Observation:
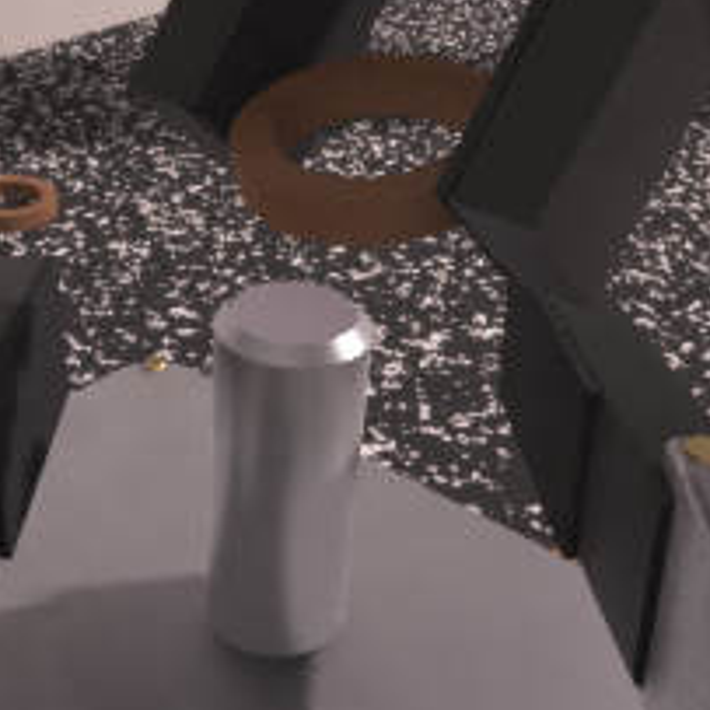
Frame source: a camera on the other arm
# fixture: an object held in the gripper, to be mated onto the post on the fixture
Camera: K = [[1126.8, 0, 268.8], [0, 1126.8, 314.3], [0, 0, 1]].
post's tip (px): [294, 311]
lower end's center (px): [375, 164]
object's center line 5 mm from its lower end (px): [371, 124]
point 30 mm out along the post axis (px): [309, 77]
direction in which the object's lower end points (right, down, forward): [0.13, 0.77, 0.63]
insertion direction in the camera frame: [-0.05, 0.87, 0.50]
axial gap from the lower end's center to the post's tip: 23.3 mm
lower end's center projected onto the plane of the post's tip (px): [357, 348]
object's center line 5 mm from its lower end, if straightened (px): [379, 120]
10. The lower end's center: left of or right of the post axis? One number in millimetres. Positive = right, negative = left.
8.0
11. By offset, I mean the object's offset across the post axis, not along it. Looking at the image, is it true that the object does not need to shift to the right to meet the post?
Yes
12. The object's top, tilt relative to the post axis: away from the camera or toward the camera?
toward
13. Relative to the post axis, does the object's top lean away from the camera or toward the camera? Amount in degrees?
toward, 11°
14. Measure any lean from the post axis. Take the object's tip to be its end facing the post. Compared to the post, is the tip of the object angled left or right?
Right.
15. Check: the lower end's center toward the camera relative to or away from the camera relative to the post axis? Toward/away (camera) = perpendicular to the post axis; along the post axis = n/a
toward
